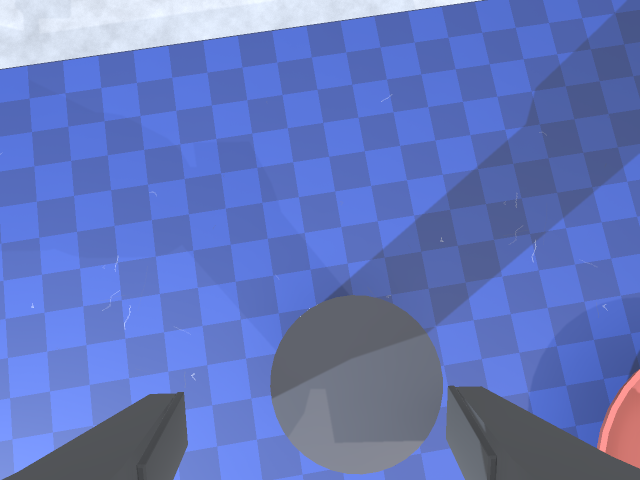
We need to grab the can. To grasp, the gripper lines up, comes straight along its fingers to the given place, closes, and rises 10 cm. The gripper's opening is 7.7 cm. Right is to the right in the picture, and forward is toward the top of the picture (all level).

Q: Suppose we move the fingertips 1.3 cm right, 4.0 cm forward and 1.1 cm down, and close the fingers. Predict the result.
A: It slips out as the fingers close.
